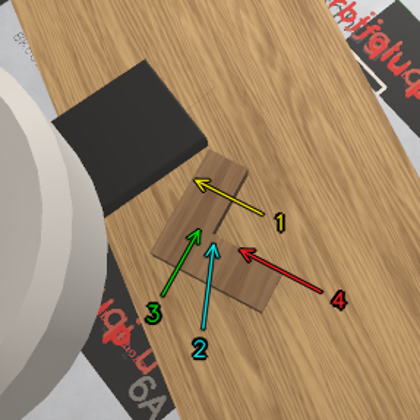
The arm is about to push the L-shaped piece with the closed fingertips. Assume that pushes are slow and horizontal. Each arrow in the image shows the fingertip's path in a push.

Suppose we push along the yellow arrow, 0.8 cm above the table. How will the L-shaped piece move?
It slides, and turns counterclockwise by about 40° (seen from above).
